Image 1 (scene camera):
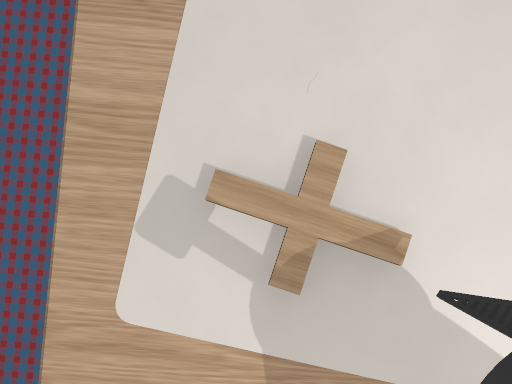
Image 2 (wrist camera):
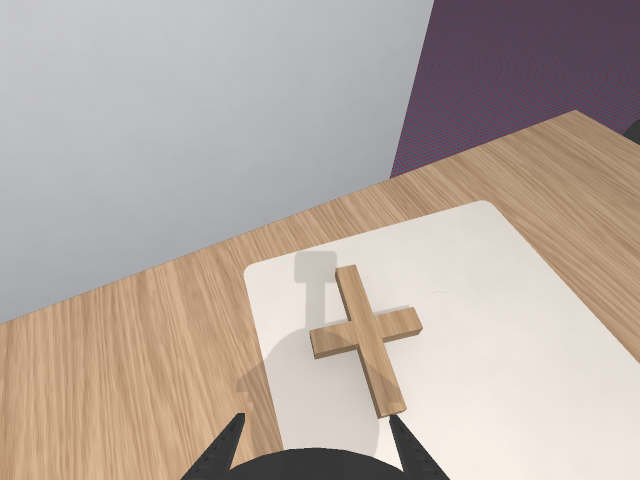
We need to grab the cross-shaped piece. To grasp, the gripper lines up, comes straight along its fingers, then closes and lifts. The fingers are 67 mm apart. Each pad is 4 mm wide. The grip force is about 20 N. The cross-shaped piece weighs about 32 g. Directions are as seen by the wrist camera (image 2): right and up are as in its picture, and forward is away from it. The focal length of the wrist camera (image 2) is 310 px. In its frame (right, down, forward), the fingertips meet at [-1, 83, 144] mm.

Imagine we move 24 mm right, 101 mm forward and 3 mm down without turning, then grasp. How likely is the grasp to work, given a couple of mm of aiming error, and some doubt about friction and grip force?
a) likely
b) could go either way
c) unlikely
a
